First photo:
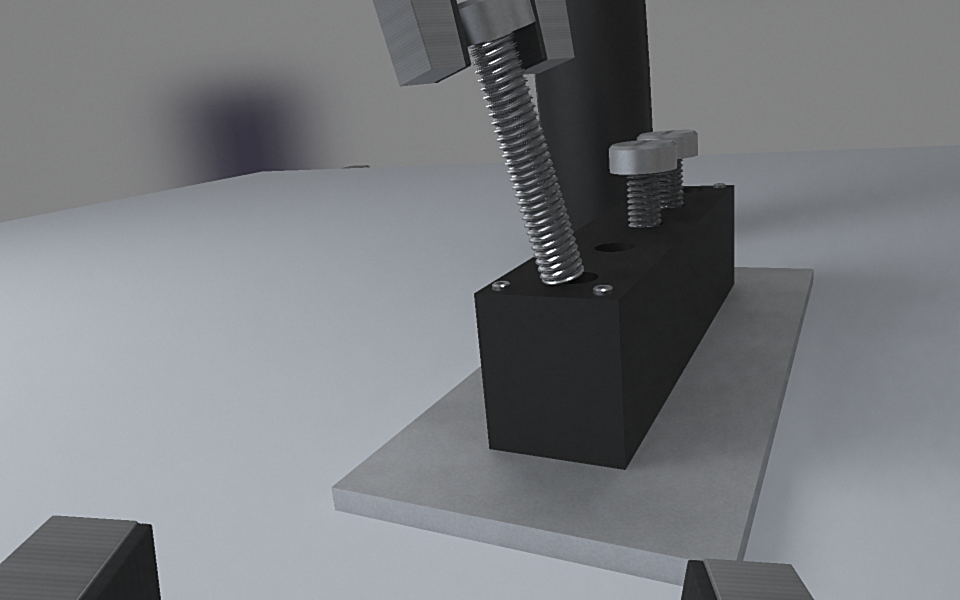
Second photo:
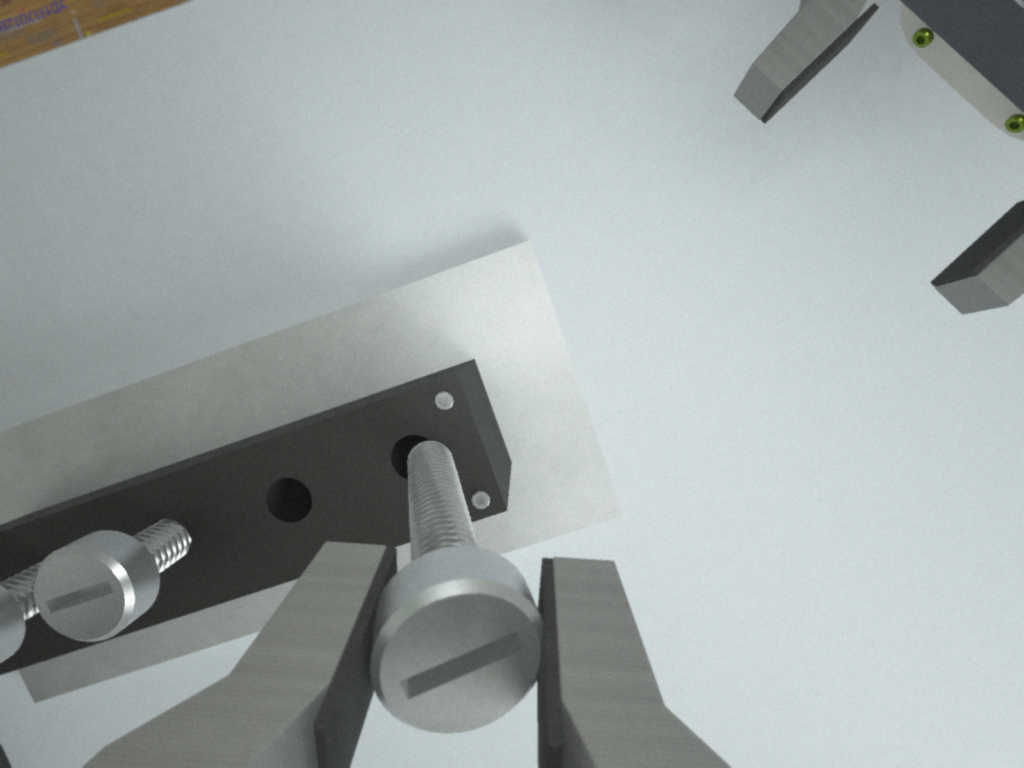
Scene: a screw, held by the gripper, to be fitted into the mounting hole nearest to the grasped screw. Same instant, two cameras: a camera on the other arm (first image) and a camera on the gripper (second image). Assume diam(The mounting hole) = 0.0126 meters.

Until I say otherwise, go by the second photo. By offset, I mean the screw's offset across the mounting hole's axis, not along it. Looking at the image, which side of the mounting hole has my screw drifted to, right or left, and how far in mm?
Right, 4 mm

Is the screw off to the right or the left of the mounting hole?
It's off to the right.

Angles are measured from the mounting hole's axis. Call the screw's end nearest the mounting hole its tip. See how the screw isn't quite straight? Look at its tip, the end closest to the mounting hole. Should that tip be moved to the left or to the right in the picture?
Right

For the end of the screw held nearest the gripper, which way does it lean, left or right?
right

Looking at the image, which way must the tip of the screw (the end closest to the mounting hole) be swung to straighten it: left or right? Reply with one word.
right

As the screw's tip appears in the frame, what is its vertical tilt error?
Tip tilted up
